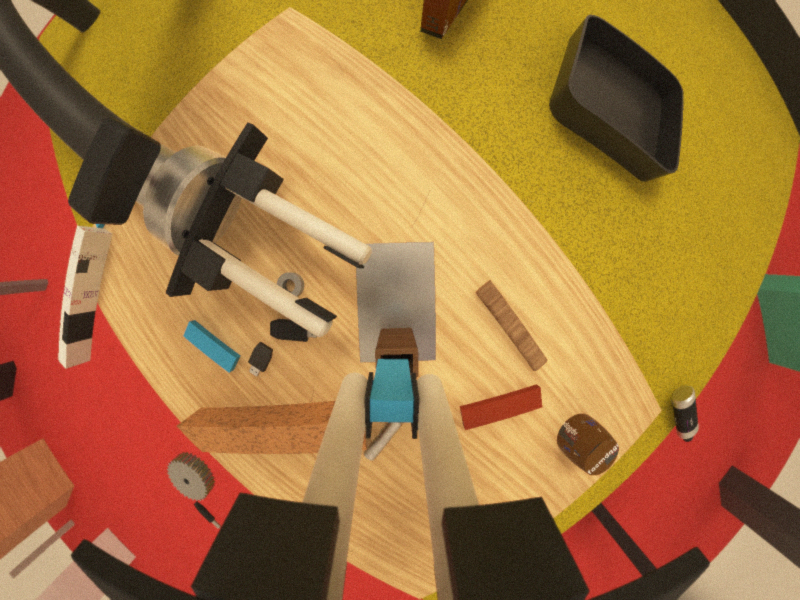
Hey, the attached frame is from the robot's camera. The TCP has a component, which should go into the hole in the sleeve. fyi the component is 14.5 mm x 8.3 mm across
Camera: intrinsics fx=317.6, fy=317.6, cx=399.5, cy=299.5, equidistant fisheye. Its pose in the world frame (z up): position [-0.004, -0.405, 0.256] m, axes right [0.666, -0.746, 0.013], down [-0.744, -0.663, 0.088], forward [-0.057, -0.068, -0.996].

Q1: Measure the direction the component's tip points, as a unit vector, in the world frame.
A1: [0.00, 0.00, -1.00]
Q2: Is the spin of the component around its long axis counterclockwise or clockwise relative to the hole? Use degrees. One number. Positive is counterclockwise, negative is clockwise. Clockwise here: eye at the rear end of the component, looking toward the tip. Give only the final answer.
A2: -2.8
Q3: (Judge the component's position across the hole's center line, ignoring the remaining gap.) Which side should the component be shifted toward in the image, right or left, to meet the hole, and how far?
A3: Right, 2.0 mm
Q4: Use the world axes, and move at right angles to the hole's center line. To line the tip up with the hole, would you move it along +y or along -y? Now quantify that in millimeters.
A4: 1.8 mm -y
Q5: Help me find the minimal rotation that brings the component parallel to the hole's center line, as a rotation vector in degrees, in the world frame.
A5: [0, 0, 0]
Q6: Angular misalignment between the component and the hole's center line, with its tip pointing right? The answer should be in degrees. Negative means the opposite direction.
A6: 0.0
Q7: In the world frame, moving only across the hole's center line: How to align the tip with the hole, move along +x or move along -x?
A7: +x
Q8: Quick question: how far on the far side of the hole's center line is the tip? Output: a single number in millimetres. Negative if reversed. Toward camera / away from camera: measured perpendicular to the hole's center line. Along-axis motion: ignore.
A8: -0.4
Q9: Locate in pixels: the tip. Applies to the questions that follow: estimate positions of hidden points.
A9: (392, 367)
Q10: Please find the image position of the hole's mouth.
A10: (396, 364)
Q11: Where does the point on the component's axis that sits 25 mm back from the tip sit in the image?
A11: (392, 385)
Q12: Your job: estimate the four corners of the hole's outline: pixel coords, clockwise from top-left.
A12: (380, 354), (412, 353), (413, 372), (381, 373)
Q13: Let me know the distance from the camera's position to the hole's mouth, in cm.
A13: 16.2 cm
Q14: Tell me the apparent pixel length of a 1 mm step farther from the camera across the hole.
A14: 1.9
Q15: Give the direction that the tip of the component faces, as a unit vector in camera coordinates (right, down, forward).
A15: [-0.01, -0.09, 1.00]
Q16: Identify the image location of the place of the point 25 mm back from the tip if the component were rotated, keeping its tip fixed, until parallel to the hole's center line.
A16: (392, 385)
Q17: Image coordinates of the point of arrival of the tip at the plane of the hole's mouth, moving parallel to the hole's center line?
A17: (393, 363)
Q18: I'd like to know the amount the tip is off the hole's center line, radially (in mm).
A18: 2.1
